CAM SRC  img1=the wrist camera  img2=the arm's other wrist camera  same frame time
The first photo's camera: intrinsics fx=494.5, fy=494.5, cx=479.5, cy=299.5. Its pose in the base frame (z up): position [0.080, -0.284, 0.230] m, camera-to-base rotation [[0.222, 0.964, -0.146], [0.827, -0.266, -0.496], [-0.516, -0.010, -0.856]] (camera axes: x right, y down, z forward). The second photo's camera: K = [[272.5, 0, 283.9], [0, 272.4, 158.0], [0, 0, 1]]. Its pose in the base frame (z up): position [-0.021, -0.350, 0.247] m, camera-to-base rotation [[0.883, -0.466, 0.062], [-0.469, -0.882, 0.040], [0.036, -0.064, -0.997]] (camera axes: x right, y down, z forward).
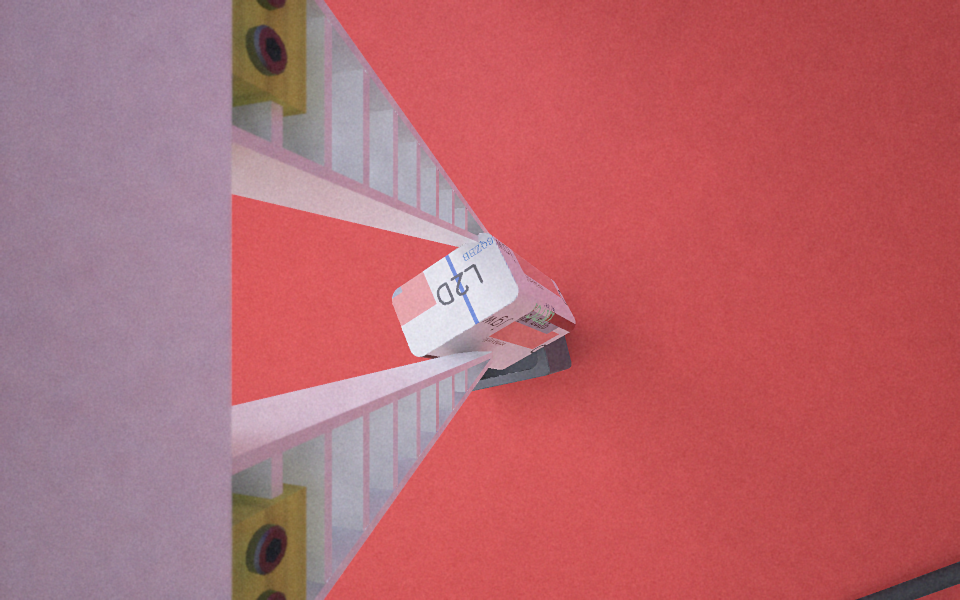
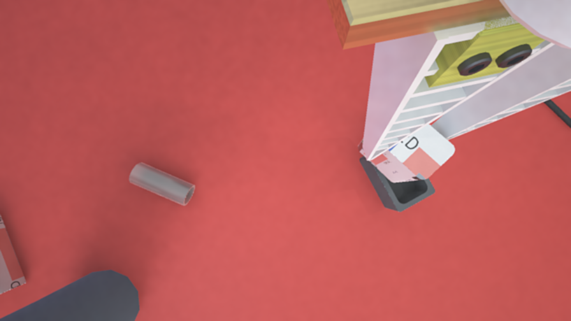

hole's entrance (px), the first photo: (491, 347)

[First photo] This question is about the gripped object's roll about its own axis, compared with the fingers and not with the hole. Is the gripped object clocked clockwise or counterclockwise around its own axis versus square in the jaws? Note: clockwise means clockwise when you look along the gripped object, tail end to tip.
counterclockwise
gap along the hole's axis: 4.5 mm
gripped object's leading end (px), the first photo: (524, 324)
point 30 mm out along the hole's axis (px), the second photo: (423, 174)
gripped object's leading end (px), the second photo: (386, 154)

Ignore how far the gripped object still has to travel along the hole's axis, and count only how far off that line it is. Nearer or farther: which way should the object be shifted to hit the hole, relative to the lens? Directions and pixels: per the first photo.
Farther
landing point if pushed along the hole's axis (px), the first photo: (528, 324)
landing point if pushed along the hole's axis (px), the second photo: (383, 154)

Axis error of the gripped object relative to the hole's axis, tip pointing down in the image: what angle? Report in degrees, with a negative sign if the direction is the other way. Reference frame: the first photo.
+9

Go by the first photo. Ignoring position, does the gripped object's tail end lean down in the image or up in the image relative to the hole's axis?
up
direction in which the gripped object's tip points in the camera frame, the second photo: [0.16, 0.11, 0.98]

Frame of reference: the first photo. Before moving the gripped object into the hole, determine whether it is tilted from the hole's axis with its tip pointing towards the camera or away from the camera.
away

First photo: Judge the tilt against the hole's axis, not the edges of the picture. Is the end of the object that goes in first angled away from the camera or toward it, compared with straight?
away
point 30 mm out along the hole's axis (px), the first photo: (454, 352)
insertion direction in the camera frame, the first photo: [0.52, 0.01, 0.86]
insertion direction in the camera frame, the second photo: [-0.04, 0.06, 1.00]

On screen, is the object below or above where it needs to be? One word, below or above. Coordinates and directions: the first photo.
above

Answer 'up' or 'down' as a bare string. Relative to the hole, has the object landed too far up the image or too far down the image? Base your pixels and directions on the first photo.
up
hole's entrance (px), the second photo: (402, 174)

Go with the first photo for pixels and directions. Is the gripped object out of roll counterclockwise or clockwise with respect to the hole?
counterclockwise
